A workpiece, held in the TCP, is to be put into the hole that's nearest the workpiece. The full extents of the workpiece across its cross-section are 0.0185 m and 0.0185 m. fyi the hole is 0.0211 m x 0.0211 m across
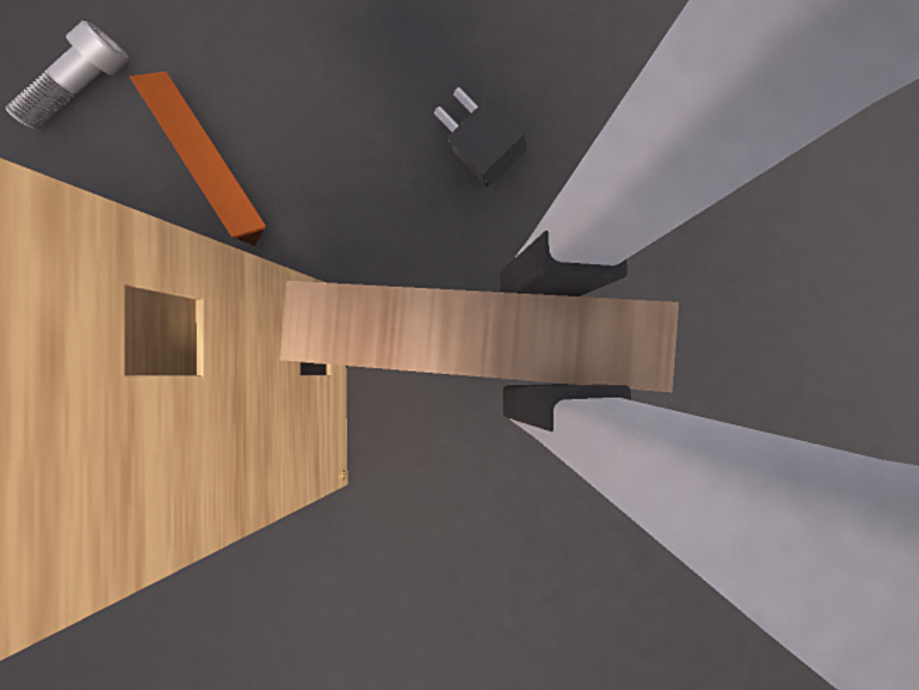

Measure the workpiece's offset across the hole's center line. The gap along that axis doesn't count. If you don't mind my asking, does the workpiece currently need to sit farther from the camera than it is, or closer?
closer

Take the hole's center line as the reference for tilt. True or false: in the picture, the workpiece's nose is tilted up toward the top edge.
True

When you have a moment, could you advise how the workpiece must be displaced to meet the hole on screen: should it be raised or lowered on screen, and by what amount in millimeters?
Lowered, 1.1 mm

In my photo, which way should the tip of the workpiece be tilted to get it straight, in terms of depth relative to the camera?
Toward the camera

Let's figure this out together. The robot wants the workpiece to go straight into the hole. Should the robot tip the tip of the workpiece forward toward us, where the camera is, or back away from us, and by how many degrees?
Forward toward us, 4.9 degrees.
